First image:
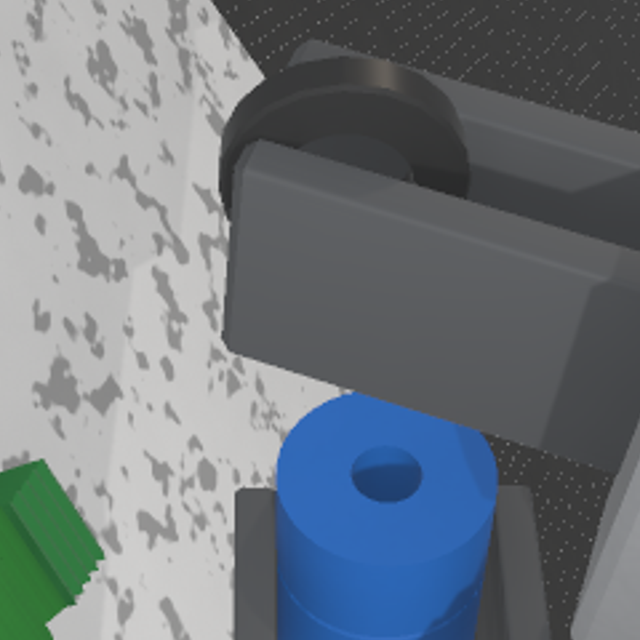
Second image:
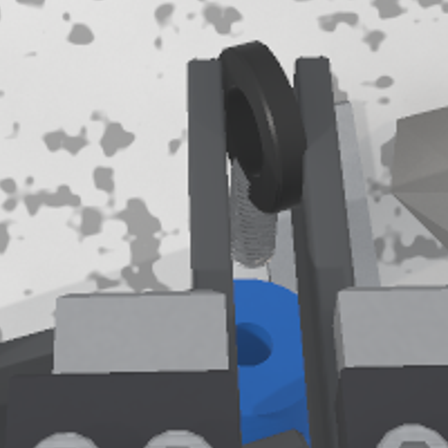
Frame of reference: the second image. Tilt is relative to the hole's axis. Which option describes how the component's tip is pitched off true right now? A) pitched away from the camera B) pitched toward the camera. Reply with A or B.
B
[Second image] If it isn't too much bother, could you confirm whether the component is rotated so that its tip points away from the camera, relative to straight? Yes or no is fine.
No
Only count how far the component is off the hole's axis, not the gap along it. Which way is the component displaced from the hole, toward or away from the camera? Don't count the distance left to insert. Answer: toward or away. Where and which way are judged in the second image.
away
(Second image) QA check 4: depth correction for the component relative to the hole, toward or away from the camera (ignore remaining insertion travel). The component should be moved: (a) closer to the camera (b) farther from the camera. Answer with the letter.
a
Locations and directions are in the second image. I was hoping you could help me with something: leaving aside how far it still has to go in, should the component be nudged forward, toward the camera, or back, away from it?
forward
